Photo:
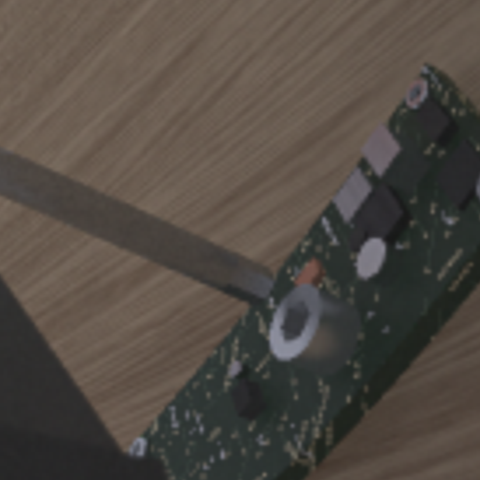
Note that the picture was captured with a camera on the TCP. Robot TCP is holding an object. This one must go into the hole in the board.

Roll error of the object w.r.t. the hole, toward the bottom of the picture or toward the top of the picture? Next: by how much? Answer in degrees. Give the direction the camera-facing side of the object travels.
Hard to tell from this view: probably between 6° up and 29° down. A closer look or another angle would help.
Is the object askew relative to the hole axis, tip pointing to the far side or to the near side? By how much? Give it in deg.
0°
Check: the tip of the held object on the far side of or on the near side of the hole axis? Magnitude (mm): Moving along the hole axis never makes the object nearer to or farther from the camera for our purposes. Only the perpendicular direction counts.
far side, 10.5 mm
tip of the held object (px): (263, 287)
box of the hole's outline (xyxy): [280, 300, 309, 342]
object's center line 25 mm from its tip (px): (162, 242)
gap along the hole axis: 3.0 mm
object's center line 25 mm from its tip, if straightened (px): (162, 242)
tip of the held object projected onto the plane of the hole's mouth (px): (275, 292)
